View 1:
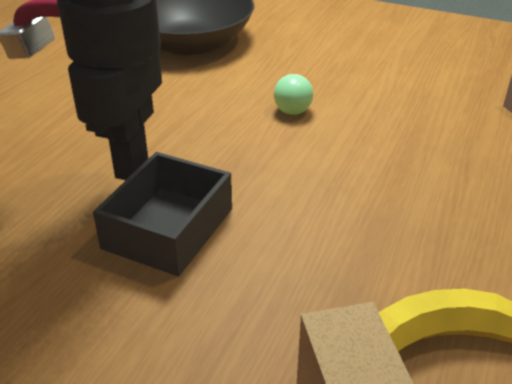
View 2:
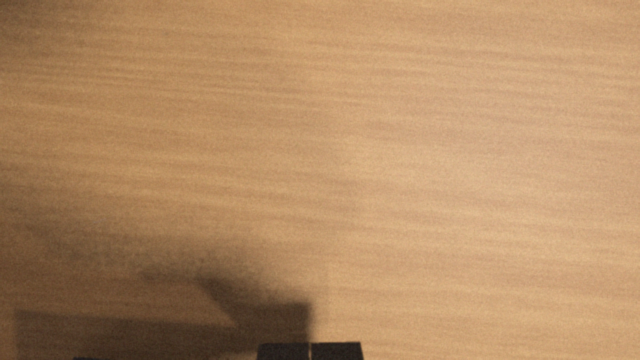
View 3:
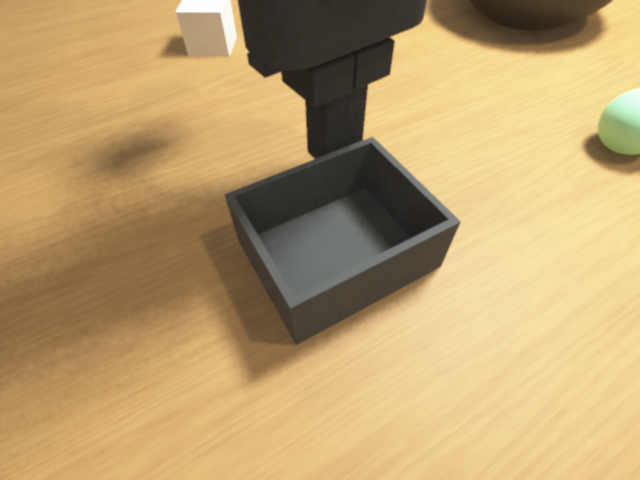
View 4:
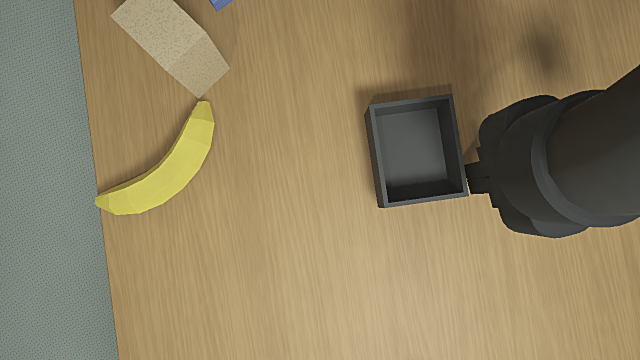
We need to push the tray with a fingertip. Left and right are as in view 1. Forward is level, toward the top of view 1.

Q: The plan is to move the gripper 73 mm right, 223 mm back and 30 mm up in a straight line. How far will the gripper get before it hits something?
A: About 9 mm
